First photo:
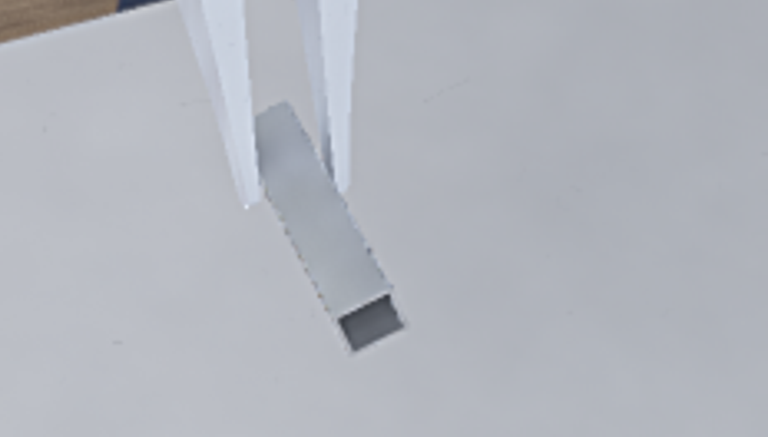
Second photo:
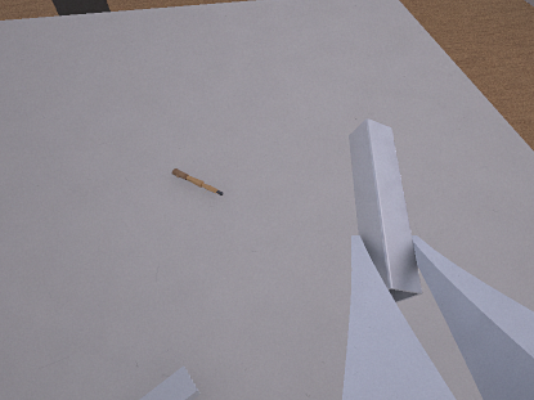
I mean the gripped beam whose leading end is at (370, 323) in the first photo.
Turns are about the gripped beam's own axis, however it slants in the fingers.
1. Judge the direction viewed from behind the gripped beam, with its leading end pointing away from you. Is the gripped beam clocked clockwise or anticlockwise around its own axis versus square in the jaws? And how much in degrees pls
Clockwise, 28°
